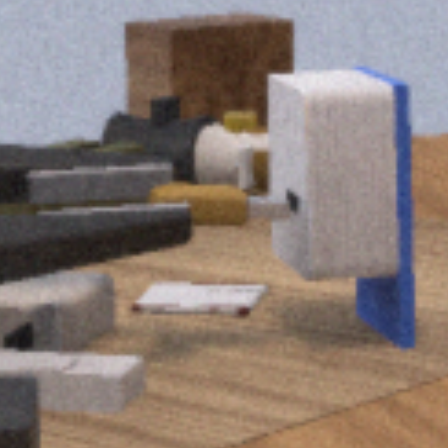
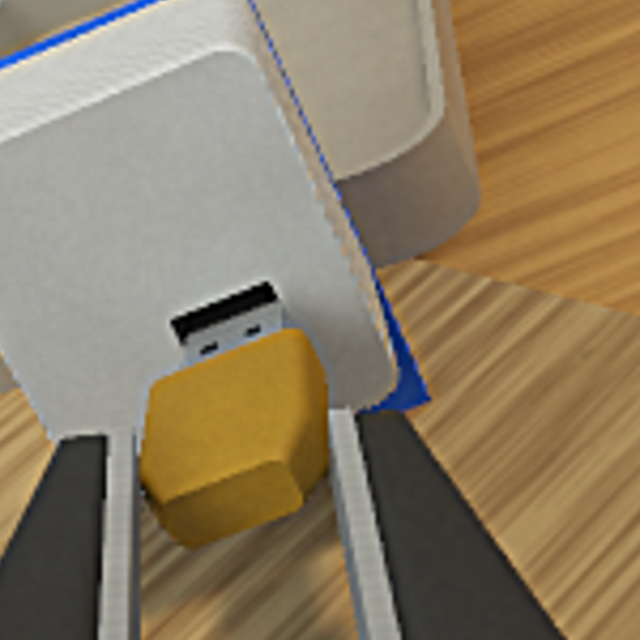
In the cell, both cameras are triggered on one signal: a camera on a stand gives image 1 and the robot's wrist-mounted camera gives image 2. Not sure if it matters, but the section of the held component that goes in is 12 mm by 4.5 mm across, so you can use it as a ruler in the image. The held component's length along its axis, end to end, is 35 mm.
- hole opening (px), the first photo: (293, 202)
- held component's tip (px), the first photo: (286, 208)
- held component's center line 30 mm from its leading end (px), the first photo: (173, 203)
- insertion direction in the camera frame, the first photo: [0.98, -0.04, 0.17]
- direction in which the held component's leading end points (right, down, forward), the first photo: [0.99, 0.06, 0.14]
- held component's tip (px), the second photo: (240, 333)
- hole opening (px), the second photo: (227, 318)
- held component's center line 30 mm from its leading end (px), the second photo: (234, 473)
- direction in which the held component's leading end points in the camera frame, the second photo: [0.03, -0.32, 0.95]
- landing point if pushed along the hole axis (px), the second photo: (239, 324)
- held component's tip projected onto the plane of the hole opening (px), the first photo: (294, 208)

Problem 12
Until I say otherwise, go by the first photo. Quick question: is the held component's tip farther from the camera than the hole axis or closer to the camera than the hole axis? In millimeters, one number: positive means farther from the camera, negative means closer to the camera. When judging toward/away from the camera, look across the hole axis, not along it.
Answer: -1

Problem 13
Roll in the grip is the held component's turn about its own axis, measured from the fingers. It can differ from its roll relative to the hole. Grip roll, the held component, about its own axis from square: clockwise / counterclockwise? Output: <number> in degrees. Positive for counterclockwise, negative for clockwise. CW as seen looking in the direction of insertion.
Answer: 20

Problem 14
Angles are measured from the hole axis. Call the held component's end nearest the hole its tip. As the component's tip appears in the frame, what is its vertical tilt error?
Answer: Tip tilted down

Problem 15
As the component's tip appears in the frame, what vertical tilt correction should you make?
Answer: Tip tilted up

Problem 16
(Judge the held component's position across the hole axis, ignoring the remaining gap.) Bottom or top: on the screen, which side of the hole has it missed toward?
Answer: bottom

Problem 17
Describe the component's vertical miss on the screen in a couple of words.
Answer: Too far down
